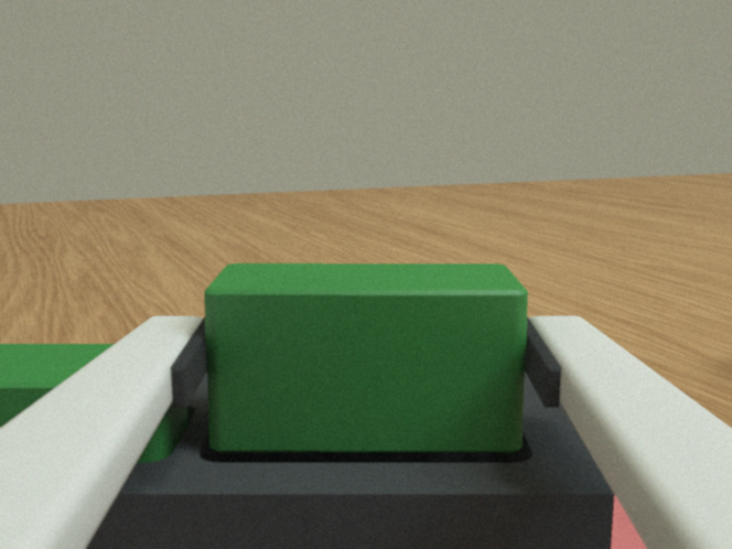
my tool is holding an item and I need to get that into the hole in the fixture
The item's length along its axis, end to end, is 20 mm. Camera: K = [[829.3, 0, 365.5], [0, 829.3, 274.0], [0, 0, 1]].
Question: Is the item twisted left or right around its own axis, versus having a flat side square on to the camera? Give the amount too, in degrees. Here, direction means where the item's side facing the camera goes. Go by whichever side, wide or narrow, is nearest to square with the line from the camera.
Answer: 0.0 degrees
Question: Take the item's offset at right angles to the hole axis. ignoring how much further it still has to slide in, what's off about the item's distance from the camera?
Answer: it's too far
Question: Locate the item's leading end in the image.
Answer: (365, 426)
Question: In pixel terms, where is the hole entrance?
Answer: (365, 430)
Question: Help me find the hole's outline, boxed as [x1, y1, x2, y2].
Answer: [194, 404, 537, 462]
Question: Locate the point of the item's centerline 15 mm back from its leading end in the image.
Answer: (366, 315)
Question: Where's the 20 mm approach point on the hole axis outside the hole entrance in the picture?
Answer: (365, 279)
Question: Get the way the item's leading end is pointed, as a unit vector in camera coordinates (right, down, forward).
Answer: [0.00, 0.98, 0.20]
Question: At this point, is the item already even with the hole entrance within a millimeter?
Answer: yes
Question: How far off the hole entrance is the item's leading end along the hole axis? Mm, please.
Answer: 0.2 mm
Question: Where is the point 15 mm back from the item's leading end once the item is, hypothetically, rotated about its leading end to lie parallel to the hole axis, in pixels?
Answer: (365, 315)
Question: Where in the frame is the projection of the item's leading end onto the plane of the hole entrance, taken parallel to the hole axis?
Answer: (365, 428)
